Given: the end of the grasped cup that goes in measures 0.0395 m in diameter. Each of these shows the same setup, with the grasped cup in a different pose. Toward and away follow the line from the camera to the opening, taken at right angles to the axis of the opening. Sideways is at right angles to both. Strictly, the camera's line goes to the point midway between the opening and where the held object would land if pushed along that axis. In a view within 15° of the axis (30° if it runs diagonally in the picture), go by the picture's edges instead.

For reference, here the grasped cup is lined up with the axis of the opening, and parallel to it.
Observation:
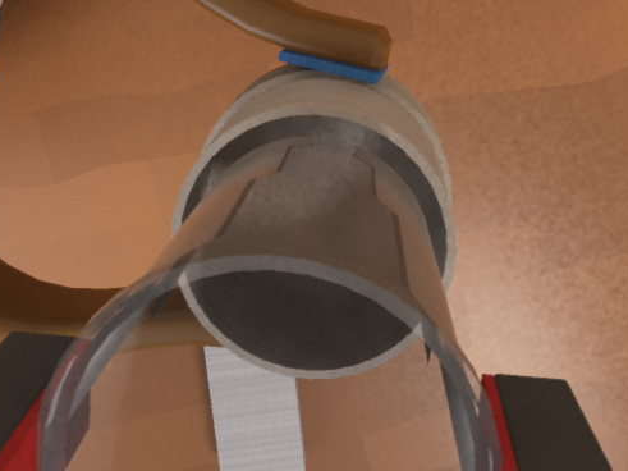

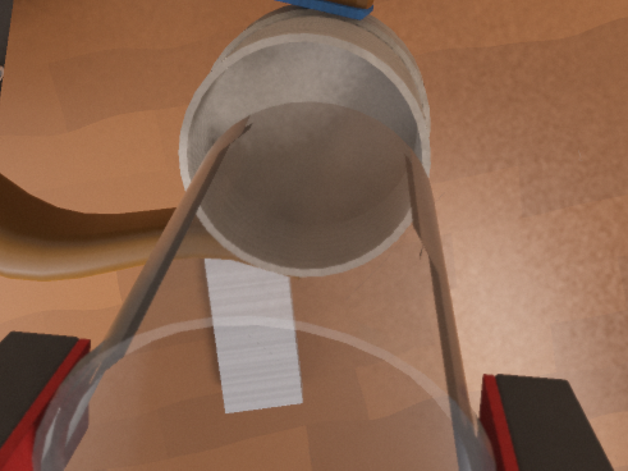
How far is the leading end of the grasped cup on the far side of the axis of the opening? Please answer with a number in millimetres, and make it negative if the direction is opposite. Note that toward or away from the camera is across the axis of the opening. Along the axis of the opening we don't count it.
0.6
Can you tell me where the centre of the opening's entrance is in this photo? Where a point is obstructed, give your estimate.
[303, 158]

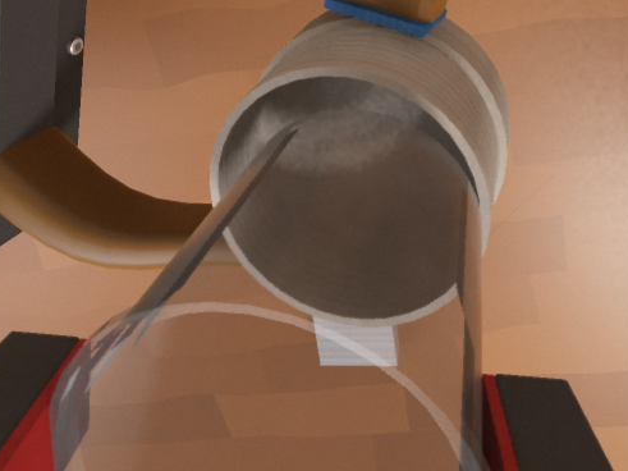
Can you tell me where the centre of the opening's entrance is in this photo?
[343, 203]

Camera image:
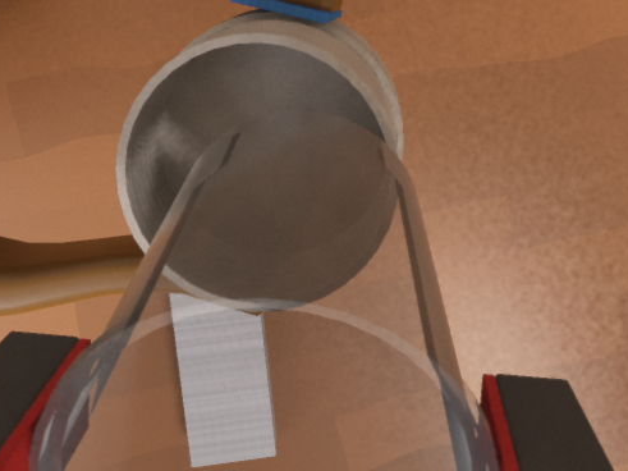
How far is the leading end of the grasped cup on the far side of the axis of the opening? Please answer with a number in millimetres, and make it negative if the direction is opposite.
3.0
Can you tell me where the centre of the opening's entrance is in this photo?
[256, 175]

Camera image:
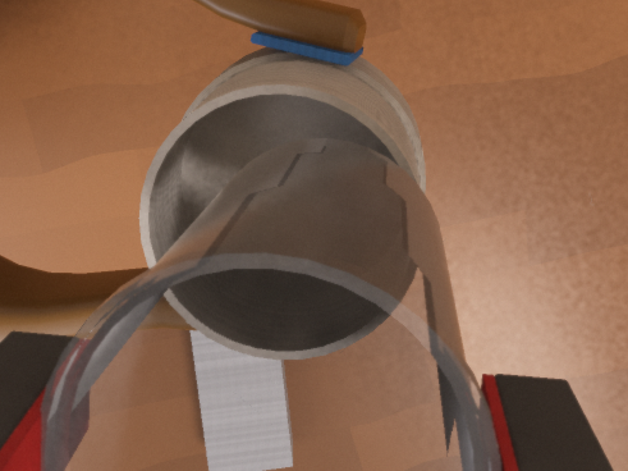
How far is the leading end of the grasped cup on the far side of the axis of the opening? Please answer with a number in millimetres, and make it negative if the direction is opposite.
1.7
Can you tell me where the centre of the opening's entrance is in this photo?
[280, 225]

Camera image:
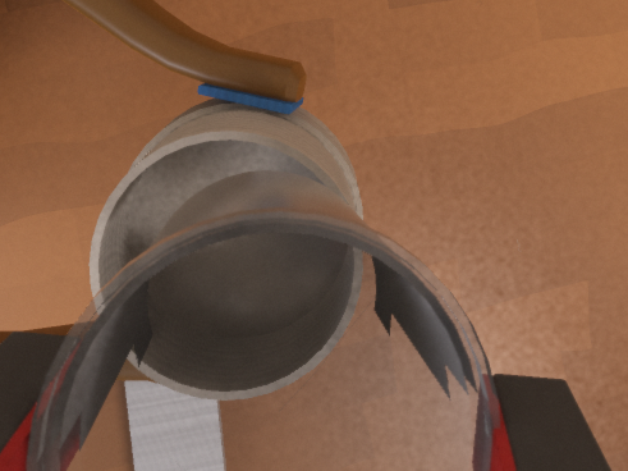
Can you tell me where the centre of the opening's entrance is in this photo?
[227, 266]

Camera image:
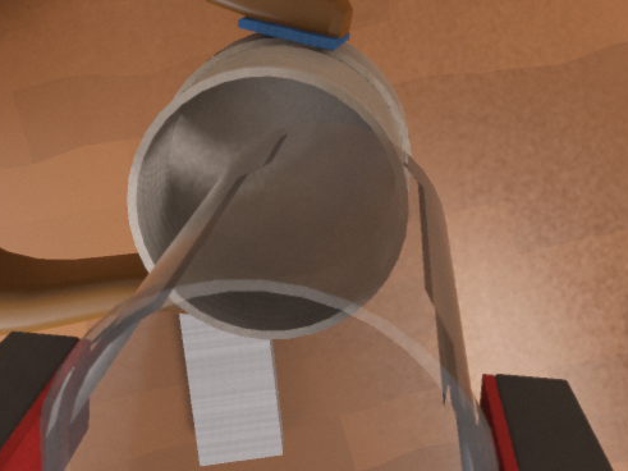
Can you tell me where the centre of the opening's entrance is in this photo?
[266, 206]

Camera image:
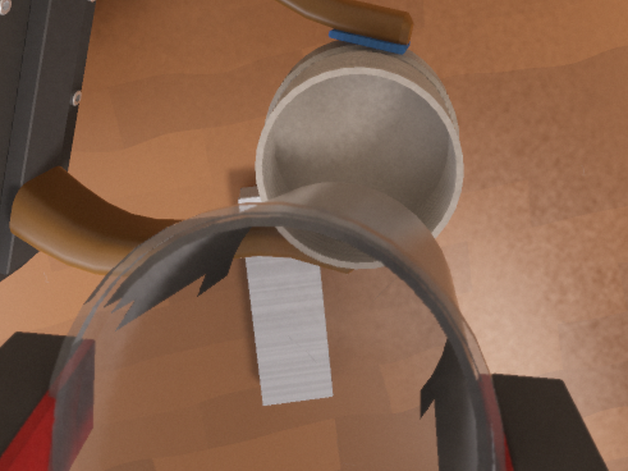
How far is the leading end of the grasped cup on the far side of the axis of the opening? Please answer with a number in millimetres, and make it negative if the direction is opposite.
5.9
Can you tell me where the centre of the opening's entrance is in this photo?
[358, 169]
